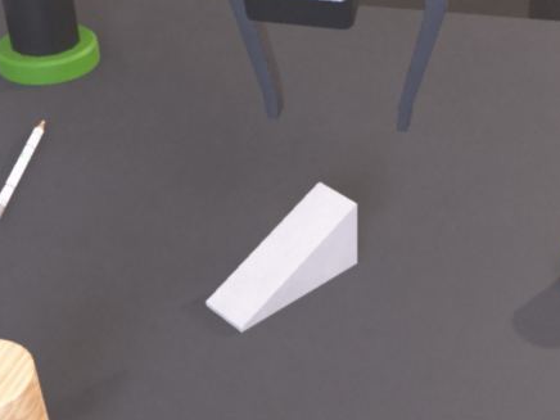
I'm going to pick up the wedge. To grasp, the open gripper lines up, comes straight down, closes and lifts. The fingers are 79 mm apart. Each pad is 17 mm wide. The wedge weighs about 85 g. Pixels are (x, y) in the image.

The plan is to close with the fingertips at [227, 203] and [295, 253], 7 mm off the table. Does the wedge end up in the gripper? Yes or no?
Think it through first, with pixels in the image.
Way in: a finger hits the wedge at [303, 208].
Answer: No
